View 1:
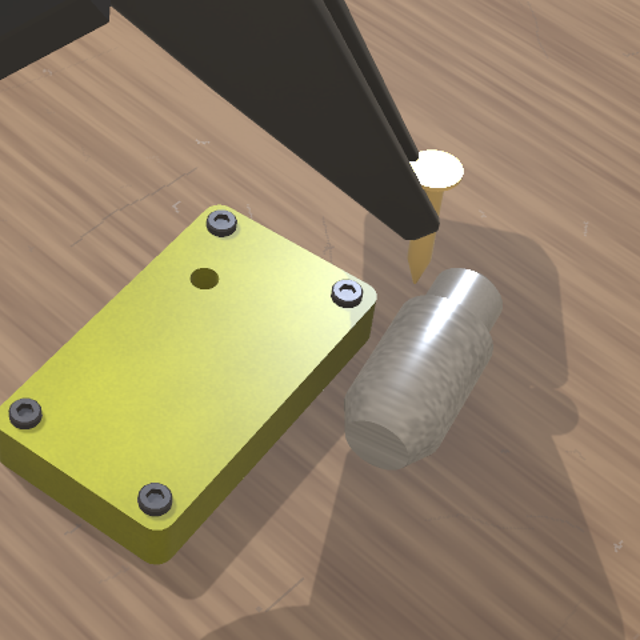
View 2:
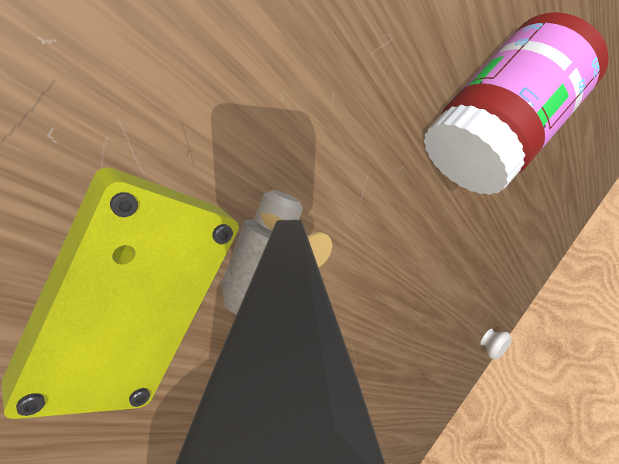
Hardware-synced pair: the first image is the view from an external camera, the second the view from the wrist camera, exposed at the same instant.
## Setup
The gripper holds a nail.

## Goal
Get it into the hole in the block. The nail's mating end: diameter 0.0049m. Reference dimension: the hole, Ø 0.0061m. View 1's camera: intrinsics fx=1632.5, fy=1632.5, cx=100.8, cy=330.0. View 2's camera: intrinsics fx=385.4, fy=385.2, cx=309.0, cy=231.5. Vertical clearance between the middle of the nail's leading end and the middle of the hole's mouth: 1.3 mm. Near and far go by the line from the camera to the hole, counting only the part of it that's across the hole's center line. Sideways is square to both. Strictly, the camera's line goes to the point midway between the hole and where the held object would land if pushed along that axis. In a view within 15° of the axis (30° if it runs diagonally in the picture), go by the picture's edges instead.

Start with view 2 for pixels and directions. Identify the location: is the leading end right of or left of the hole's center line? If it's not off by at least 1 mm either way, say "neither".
right

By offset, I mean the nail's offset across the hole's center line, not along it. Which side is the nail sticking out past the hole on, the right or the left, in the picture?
right

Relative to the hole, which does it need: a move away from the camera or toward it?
toward

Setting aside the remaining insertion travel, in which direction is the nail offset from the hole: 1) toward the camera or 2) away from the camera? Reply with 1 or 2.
2
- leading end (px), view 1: (414, 282)
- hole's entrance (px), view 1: (204, 278)
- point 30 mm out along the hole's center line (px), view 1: (209, 177)
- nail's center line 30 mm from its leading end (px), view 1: (433, 173)
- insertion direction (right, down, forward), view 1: [0.02, 0.63, 0.77]
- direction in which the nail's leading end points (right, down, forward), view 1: [0.02, 0.68, 0.73]
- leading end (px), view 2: (260, 213)
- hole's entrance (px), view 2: (124, 254)
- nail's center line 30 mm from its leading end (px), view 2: (314, 249)
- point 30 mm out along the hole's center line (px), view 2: (159, 315)
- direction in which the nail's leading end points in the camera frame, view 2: [-0.59, -0.37, 0.71]
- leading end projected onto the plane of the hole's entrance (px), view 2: (258, 212)
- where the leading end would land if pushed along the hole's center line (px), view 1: (414, 286)

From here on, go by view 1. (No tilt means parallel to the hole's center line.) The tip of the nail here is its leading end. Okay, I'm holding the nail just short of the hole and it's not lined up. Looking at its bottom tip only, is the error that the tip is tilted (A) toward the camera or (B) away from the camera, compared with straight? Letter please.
A
